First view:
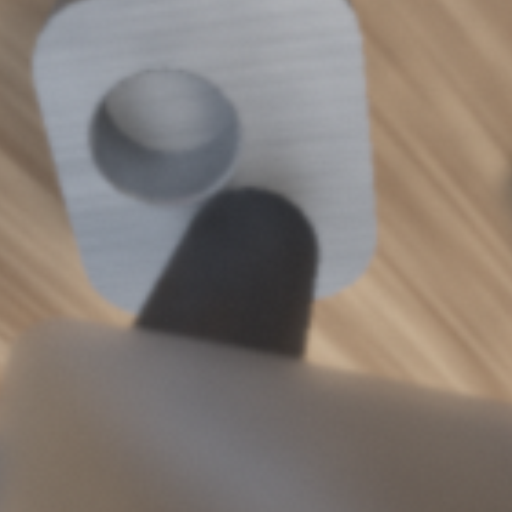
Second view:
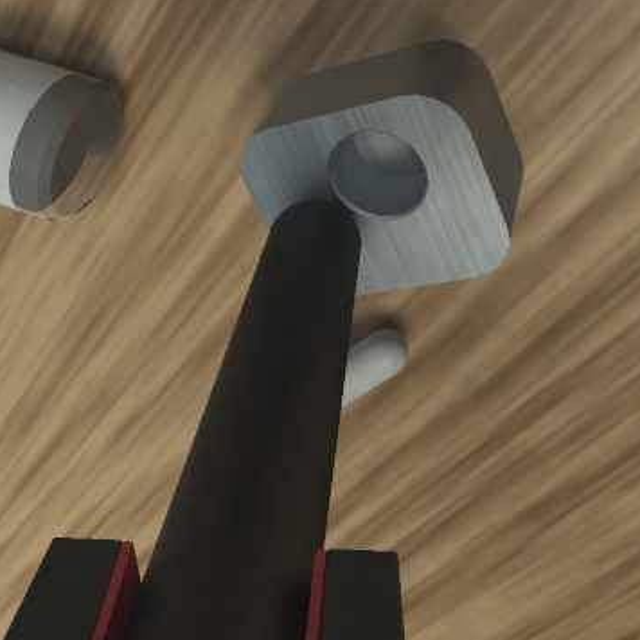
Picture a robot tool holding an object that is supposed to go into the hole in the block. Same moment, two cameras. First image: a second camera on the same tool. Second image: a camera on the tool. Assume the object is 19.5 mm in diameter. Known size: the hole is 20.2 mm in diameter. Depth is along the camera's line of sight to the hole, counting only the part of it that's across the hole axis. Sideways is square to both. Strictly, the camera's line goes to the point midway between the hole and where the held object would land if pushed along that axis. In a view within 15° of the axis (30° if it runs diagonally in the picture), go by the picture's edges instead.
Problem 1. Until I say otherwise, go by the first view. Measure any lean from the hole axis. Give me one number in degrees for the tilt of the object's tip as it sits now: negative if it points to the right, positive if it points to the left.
-8°
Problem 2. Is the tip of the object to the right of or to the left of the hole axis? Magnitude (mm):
right, 12.5 mm
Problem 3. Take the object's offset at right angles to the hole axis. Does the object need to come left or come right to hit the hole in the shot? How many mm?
Left, 12.5 mm
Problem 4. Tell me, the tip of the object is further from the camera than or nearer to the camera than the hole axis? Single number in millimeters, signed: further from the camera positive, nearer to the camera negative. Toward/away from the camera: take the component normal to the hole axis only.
15.1
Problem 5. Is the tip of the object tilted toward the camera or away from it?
away
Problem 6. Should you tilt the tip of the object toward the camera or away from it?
toward
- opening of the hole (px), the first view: [165, 139]
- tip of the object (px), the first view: [251, 253]
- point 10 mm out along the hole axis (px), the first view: [161, 174]
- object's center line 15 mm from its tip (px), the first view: [238, 289]
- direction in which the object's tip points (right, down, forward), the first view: [0.13, -0.44, 0.89]
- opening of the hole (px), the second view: [377, 176]
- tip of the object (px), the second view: [314, 242]
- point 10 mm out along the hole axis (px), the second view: [363, 204]
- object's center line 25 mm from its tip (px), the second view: [299, 308]
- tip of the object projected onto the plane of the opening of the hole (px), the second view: [322, 228]
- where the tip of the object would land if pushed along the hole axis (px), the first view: [250, 234]
